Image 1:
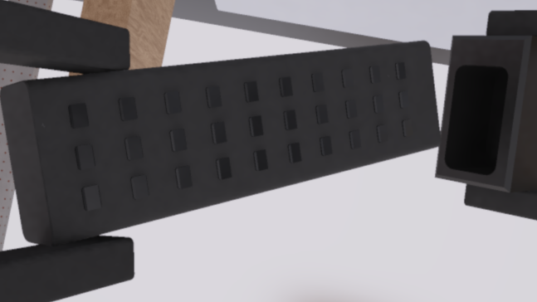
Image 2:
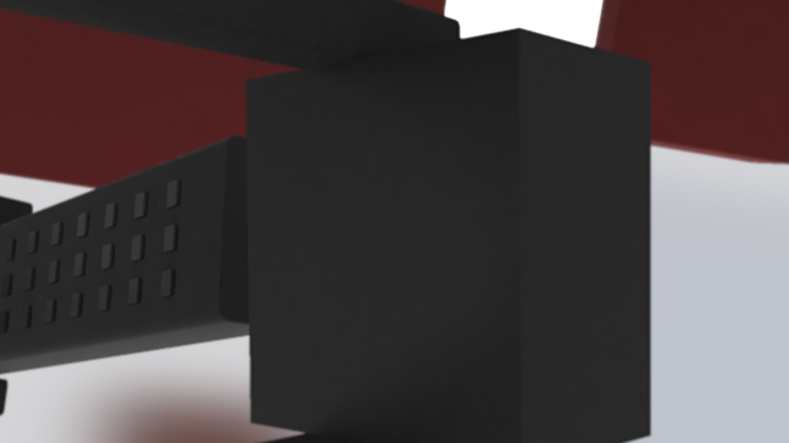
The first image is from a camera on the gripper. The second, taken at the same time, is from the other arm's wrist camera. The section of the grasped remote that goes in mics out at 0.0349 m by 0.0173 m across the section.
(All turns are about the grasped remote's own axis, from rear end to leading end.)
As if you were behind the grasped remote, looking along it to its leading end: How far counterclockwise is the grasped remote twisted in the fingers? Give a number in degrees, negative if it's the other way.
1
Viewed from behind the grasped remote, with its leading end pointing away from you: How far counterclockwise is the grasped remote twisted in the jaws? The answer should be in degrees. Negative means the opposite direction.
1
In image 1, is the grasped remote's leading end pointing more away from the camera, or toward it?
away
